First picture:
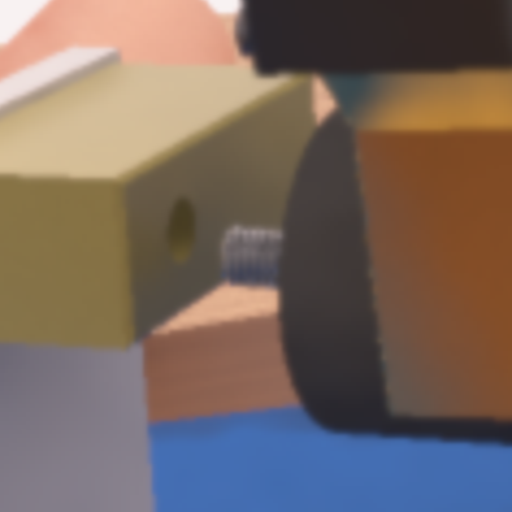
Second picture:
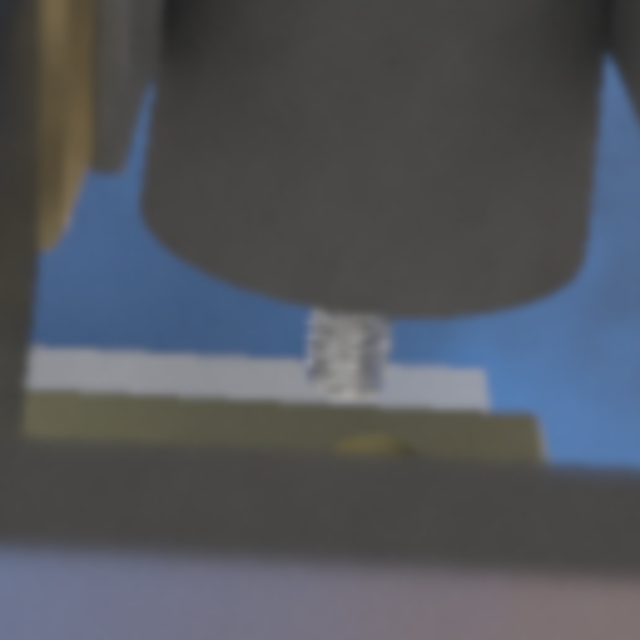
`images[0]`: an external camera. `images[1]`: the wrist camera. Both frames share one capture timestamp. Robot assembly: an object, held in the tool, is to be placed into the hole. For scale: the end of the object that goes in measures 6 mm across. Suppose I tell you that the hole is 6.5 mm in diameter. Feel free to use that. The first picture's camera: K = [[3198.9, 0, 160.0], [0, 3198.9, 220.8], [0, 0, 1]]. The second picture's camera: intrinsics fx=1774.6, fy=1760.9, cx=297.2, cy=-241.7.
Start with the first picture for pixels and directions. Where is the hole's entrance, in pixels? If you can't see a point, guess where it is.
[181, 229]
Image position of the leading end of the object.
[233, 257]
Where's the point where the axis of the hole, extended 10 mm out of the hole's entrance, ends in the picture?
[276, 234]
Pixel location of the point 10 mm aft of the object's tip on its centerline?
[326, 263]
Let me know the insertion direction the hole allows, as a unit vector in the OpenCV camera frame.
[-0.90, -0.04, 0.42]
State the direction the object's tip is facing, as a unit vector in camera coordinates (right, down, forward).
[-0.88, -0.06, 0.47]
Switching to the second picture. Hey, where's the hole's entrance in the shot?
[376, 458]
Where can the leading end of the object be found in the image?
[345, 380]
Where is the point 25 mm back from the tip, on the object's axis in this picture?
[379, 52]
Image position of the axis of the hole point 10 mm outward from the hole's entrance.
[383, 327]
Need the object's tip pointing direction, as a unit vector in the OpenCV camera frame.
[-0.09, 0.99, 0.14]
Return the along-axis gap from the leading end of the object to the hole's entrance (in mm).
4.2 mm
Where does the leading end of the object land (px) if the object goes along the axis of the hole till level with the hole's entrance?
[342, 434]
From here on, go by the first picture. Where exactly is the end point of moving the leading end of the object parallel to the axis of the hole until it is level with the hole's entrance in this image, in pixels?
[194, 254]
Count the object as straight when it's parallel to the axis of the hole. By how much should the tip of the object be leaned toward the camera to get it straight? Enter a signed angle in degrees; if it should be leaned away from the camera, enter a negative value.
3°
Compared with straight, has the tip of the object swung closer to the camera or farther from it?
farther
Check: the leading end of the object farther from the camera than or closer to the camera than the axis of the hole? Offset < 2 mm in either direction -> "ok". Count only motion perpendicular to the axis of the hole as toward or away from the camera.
farther
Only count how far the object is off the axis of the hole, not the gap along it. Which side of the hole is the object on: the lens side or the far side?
the far side
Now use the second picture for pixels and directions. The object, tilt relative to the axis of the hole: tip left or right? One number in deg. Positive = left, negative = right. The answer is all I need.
+3
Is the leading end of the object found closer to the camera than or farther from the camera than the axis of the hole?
farther
